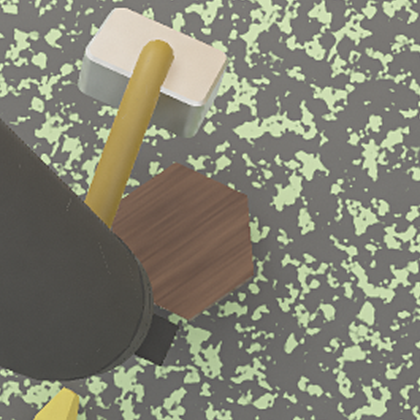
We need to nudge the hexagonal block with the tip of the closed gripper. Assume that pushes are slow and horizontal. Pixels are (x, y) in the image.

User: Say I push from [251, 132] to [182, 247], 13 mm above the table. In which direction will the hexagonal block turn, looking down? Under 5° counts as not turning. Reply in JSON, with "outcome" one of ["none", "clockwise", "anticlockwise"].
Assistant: {"outcome": "none"}

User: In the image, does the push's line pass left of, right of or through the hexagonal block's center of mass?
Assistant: Through it

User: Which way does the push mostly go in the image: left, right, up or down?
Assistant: down
